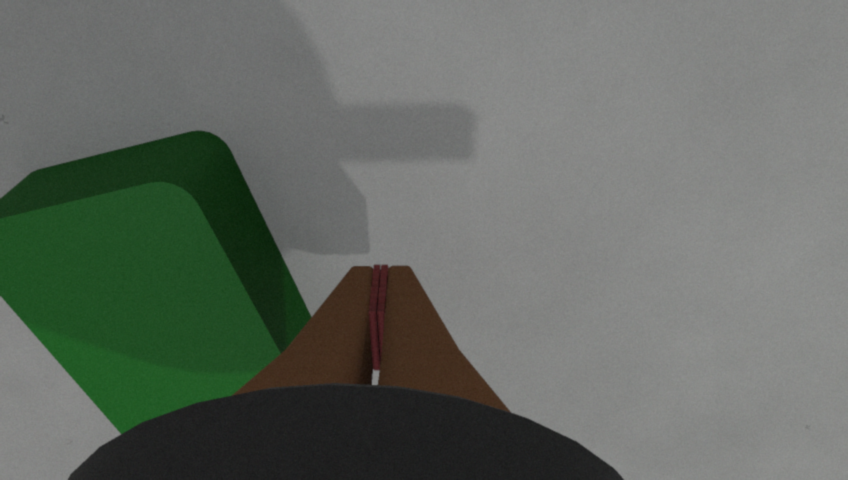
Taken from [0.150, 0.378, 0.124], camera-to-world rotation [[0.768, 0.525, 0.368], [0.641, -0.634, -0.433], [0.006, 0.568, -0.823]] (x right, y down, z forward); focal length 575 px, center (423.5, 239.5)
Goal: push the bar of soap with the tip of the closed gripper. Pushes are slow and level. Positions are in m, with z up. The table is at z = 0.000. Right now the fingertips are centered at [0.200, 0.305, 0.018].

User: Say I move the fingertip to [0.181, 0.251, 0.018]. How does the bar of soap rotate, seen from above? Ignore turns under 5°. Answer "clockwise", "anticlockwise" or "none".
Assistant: clockwise

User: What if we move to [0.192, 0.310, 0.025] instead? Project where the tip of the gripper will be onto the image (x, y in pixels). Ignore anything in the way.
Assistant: [370, 279]
